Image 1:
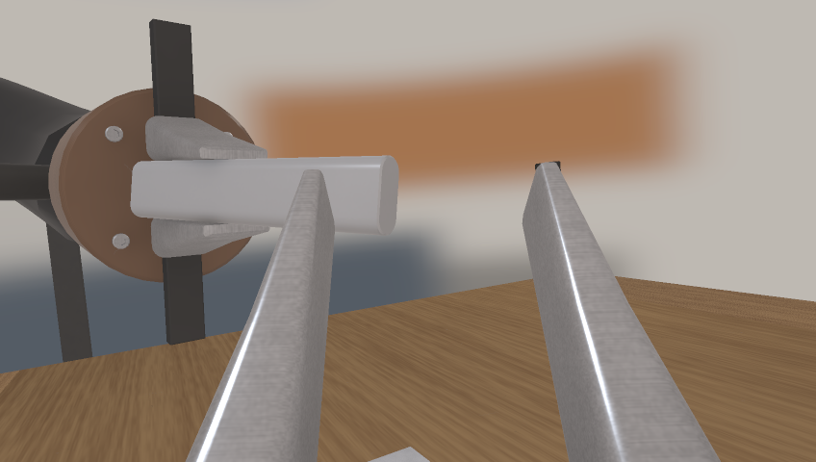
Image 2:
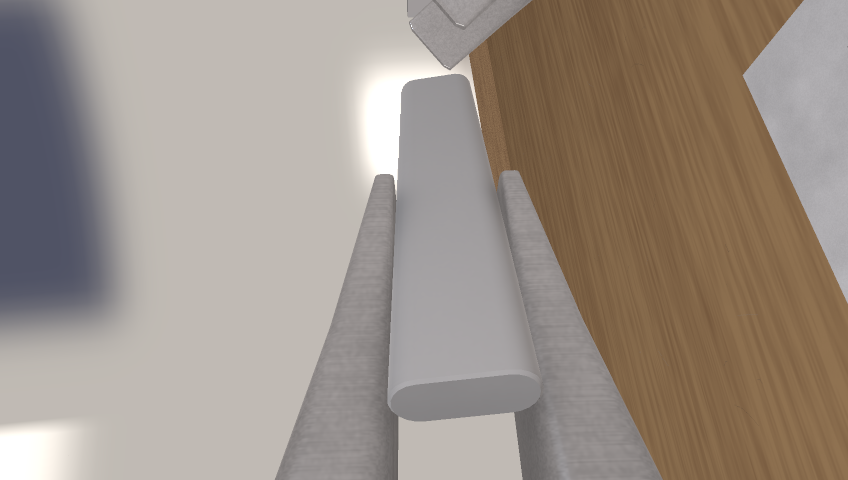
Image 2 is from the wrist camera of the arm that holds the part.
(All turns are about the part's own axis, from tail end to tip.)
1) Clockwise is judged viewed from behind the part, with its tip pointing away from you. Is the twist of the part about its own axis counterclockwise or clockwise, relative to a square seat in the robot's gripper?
Counterclockwise
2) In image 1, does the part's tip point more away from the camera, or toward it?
Toward
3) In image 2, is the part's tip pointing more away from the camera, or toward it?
Away
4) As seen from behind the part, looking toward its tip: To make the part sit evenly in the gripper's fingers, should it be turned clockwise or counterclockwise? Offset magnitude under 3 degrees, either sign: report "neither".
Clockwise
